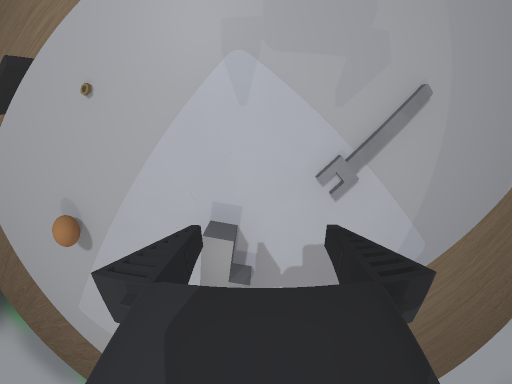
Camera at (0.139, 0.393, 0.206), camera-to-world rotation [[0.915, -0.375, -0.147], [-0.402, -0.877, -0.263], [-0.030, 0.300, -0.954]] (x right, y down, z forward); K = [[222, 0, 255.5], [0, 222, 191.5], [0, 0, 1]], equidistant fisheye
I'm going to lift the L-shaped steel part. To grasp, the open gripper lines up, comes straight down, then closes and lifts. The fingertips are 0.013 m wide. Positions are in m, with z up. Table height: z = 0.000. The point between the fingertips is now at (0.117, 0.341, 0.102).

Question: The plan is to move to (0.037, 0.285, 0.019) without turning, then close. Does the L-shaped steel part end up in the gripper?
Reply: Yes

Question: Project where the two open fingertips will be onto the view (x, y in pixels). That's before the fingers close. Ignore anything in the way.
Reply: (183, 263) and (245, 266)
